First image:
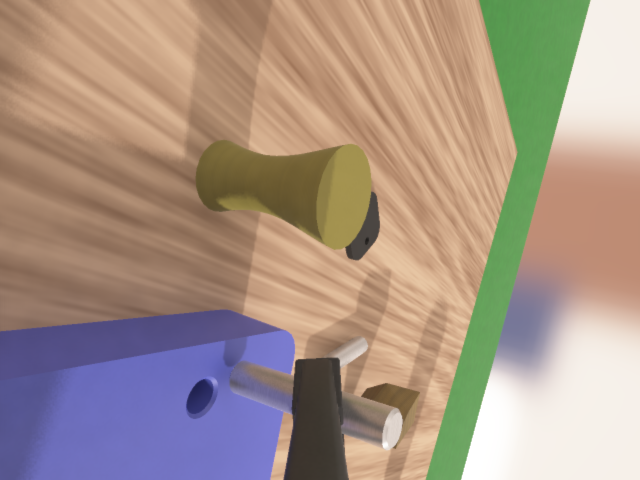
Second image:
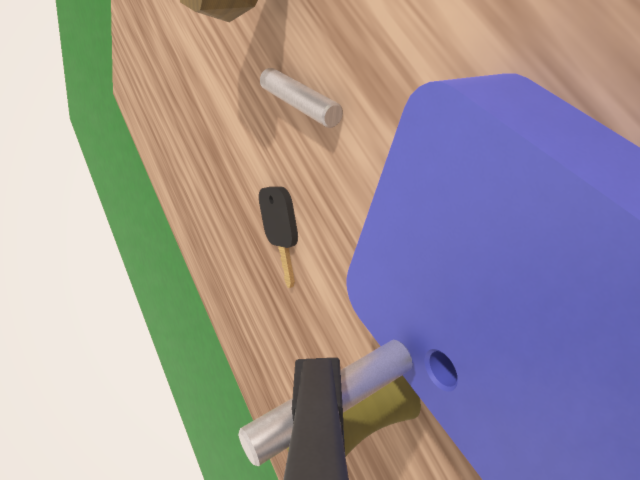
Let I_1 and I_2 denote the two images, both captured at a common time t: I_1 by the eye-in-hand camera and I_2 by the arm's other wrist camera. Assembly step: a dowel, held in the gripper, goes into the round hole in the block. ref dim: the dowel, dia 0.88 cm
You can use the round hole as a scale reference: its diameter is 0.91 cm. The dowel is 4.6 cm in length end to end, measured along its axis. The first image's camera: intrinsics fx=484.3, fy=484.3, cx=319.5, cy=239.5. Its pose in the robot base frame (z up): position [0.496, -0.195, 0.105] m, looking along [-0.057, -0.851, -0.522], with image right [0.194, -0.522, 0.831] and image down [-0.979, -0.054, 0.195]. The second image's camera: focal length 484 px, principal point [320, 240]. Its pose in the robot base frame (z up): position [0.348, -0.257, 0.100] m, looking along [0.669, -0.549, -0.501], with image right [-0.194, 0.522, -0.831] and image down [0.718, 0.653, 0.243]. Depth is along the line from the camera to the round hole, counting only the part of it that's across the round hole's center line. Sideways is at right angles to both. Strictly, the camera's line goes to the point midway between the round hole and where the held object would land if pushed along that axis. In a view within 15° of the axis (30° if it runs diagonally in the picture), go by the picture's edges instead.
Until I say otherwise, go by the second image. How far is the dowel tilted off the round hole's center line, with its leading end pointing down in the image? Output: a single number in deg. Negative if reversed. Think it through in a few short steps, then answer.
Leading end at [402, 354]
30 mm back along its center line: [306, 412]
If it were straight, that would be at [305, 401]
The difference has a component of 10.4 px down in the image
At about 4.51 px/mm, that's 10.4 / 4.51 = 2.3 mm
Its tail end leans asin(2.3 / 30) = 4° that way, so its leading end points up in the image
=> -4
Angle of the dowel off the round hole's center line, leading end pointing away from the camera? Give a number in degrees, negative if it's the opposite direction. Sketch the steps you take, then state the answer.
Leading end at [402, 354]
30 mm back along its center line: [306, 412]
If it were straight, that would be at [305, 401]
The difference has a component of 4.0 px away from the camera
At about 1.64 px/mm, that's 4.0 / 1.64 = 2.4 mm
Its tail end leans asin(2.4 / 30) = 5° that way, so its leading end points towards the camera
=> -5
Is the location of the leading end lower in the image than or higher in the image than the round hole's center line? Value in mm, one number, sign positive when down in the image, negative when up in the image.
-7.7
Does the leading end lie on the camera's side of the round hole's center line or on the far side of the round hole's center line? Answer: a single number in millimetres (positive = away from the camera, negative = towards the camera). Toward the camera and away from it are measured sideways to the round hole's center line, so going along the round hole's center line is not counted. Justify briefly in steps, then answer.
The second image: leading end at [402, 354], round hole at [440, 370]
The first image: leading end at [239, 376], round hole at [202, 397]
Let g be the gap along the axis, d the offset away from the second image's camera, and s the offset downward in the second image
s ≈ -7.7 mm
In the second image it looks 6.5 mm out along the axis: 0.8 g + 0.6 d + 0.02 s = 6.5
In the first image it looks -8.8 mm across the axis (down is positive): -0.98 d + 0.19 s = -8.8
Solving: g = 2.7 mm, d = 7.5 mm
=> 7.5
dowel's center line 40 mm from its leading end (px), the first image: [371, 421]
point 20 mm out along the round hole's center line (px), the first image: [263, 429]
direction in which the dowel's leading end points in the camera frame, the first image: [-0.82, -0.09, 0.56]
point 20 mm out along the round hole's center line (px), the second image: [377, 403]
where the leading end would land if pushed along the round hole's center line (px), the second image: [410, 350]
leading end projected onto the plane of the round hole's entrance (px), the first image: [231, 372]
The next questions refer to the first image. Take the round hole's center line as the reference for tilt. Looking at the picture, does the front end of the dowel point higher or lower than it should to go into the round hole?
lower
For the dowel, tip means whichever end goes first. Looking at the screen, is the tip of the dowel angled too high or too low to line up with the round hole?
Too low
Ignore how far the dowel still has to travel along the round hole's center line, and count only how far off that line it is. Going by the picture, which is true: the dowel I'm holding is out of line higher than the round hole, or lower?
higher
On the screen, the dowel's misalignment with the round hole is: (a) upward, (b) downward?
(a) upward
